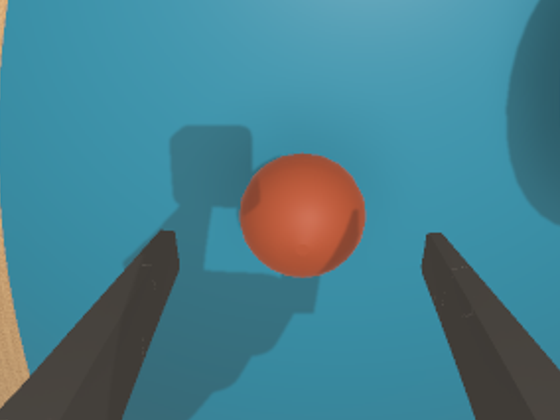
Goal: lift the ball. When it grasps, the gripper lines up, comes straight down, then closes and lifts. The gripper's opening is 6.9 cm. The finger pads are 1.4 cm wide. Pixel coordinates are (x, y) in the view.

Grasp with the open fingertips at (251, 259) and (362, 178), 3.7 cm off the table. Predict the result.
It's held firmly, and lifts cleanly.
